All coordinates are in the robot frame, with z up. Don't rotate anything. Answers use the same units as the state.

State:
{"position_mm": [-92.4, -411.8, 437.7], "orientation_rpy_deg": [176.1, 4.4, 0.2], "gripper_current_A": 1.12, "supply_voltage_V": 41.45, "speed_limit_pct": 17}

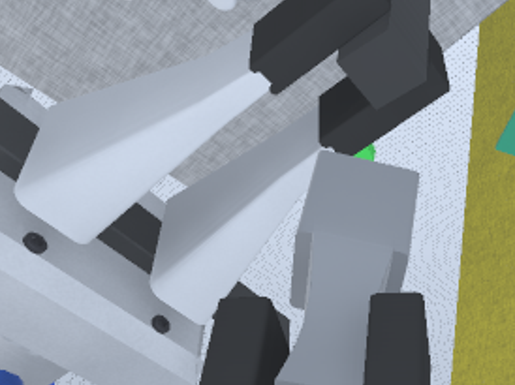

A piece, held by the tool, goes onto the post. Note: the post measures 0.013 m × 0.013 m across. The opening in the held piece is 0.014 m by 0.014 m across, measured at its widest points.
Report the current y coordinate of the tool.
-411.8 mm
